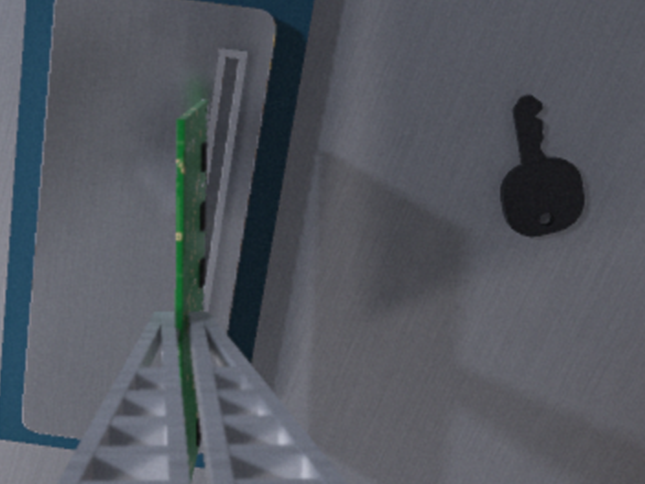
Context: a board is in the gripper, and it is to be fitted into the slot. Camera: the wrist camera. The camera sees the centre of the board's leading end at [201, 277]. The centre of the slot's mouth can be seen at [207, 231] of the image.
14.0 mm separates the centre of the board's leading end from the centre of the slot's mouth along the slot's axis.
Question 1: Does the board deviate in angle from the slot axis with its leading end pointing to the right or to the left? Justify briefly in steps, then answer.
Leading end at [201, 277]
30 mm back along its center line: [187, 317]
If it were straight, that would be at [199, 320]
The difference has a component of 13.0 px to the left
At about 4.53 px/mm, that's 13.0 / 4.53 = 2.9 mm
Its rear end leans asin(2.9 / 30) = 6° that way, so its leading end points to the right
=> Right

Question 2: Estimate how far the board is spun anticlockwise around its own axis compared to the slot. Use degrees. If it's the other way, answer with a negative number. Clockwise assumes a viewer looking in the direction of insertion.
7

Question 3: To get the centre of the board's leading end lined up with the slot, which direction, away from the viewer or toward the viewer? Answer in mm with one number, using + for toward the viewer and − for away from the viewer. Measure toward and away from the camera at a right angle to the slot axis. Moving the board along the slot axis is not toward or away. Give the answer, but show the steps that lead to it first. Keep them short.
Leading end at [201, 277], slot at [207, 231]
Gap along the axis ≈ 14.0 mm
Pushed straight in, it lands at [202, 261]
Its miss has a component of 30.6 px away from the viewer
Scale that way ≈ 3.54 px/mm
Offset = 30.6 / 3.54 = 8.6 mm
=> 8.6

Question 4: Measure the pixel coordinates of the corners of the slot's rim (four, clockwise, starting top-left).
[225, 59], [238, 61], [190, 382], [179, 381]

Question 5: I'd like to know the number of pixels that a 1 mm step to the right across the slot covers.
3.7

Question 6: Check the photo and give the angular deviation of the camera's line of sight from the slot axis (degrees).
15°

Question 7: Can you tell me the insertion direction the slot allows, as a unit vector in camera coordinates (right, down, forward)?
[0.06, -0.30, 0.95]

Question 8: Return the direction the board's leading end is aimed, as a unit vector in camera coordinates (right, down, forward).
[0.15, -0.28, 0.95]

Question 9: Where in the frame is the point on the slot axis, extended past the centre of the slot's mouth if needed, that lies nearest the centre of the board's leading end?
[206, 245]

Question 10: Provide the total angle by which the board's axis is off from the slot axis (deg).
6°
